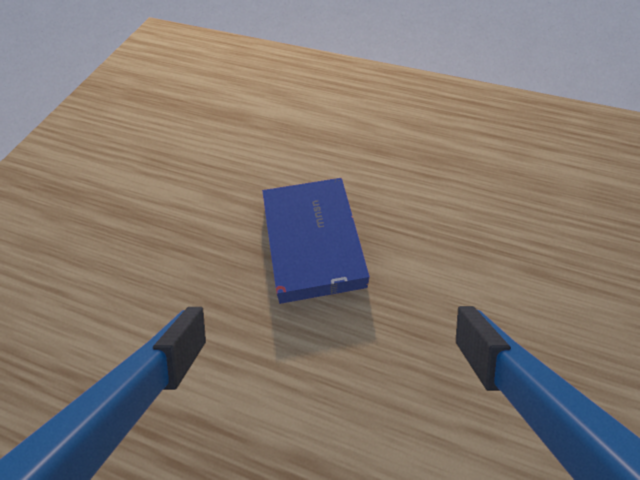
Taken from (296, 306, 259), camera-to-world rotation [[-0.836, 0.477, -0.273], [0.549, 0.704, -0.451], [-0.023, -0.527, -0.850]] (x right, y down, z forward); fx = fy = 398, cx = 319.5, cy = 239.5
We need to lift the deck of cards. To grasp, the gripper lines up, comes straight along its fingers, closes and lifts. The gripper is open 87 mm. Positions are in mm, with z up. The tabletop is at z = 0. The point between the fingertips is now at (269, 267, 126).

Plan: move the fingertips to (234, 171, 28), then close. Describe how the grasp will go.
The fingers miss it, and close on air.

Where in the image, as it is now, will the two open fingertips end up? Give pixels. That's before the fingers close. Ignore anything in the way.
(231, 235) and (357, 235)

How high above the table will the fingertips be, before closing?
28 mm

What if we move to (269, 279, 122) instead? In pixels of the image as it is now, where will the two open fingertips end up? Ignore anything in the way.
(222, 356) and (478, 357)

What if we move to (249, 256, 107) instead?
(249, 294) and (460, 293)
